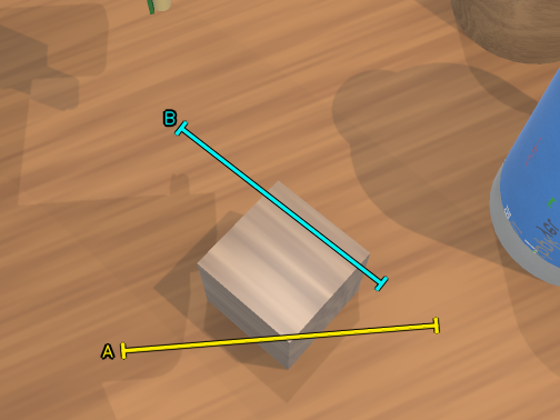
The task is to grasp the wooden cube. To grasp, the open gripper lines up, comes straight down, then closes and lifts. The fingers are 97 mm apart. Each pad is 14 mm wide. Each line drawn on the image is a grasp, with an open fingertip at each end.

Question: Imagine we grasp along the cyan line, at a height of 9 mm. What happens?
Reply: It slips out as the fingers close.
